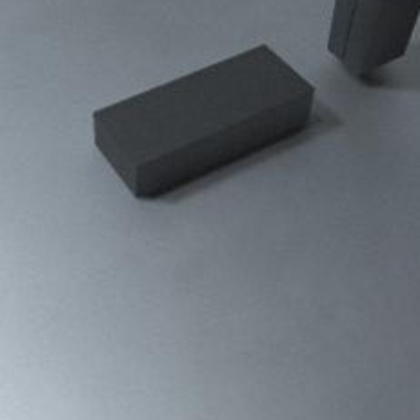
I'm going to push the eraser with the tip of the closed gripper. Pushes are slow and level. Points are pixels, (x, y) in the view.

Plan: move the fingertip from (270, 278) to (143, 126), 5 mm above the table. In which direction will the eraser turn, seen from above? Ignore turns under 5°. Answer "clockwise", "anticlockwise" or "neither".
clockwise
